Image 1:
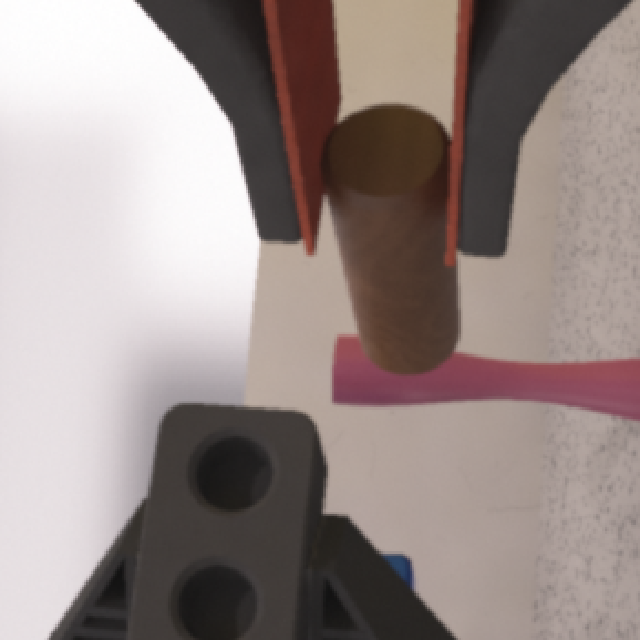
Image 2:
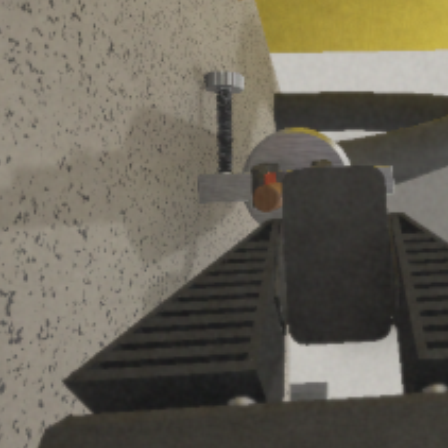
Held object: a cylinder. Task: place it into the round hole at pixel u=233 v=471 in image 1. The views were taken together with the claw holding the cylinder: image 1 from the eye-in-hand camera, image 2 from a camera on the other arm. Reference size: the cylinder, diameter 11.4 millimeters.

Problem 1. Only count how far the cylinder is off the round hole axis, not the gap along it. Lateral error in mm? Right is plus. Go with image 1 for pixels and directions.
27.5 mm

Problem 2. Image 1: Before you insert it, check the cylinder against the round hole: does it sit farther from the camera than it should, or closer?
Closer

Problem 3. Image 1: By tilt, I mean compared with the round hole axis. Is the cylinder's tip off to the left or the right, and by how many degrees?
The right, 3°

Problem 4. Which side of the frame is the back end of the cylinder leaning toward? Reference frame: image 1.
Left
